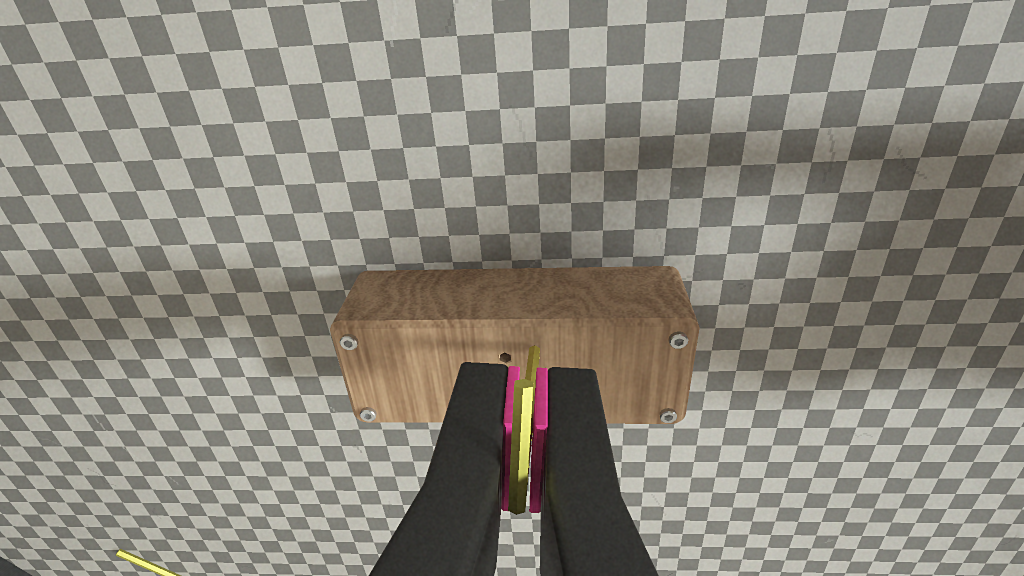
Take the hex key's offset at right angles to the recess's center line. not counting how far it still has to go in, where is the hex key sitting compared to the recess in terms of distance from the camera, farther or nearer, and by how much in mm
nearer, 4.8 mm
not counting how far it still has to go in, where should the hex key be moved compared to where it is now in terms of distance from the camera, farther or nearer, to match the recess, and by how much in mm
farther, 4.8 mm
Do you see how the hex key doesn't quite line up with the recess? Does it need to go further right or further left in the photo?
It needs to go further left.
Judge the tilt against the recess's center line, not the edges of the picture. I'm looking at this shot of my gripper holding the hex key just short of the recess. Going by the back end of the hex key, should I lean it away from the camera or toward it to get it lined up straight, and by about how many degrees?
Away from the camera, 15°
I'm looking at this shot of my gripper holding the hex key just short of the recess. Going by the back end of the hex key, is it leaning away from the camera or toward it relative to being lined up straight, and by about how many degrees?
Toward the camera, 15°
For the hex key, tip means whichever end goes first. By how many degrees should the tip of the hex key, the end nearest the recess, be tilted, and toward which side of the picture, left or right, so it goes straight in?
2° to the left
